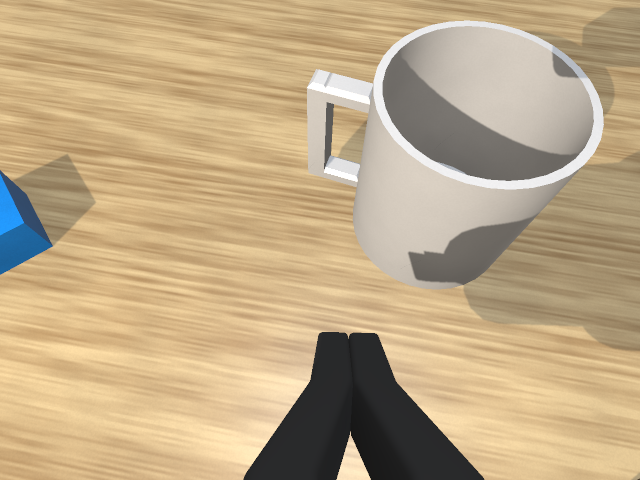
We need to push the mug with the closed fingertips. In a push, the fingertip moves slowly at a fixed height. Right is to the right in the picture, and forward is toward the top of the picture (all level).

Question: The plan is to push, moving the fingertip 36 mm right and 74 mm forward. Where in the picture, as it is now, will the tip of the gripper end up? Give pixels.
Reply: (431, 172)

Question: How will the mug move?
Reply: It slides along with almost no turn.
